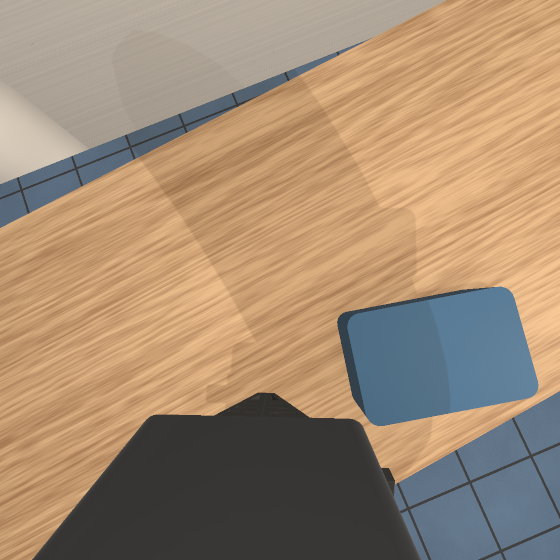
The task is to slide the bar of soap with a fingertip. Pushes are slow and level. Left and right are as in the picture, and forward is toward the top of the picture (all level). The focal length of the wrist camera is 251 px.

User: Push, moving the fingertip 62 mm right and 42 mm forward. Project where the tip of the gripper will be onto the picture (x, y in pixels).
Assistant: (375, 322)

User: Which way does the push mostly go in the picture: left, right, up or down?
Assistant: right

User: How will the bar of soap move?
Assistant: It slides, and turns clockwise by about 15° (seen from above).

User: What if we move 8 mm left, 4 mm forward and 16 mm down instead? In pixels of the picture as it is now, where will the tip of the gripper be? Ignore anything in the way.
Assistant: (254, 383)
